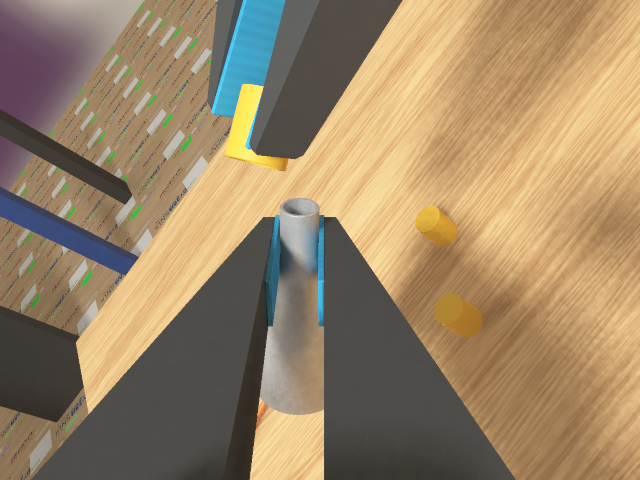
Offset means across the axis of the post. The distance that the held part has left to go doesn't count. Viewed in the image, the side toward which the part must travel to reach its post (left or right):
Right
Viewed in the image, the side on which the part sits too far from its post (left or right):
Left
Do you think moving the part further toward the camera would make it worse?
Yes
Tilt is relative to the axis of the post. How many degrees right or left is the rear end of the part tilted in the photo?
16° right.
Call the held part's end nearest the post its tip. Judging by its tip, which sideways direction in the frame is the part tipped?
Left
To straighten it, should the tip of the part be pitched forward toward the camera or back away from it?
The tip should be pitched back away from the camera.
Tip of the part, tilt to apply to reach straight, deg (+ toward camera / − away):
-27°
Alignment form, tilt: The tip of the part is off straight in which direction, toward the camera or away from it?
The tip is off straight by 27° toward the camera.
